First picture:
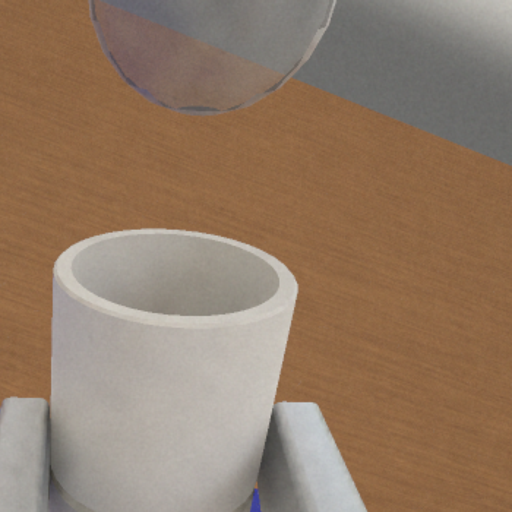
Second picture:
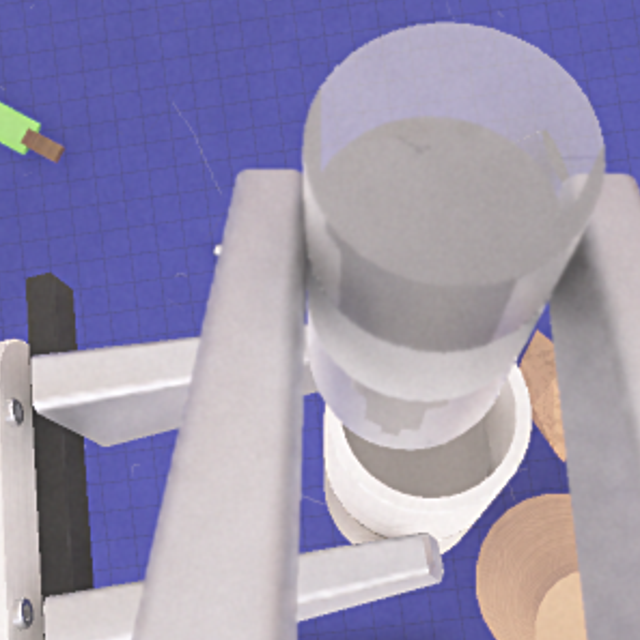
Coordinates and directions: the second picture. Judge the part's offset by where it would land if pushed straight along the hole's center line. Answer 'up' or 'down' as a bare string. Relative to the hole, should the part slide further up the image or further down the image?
up

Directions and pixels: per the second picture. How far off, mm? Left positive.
5.3 mm

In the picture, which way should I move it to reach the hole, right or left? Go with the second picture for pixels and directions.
right
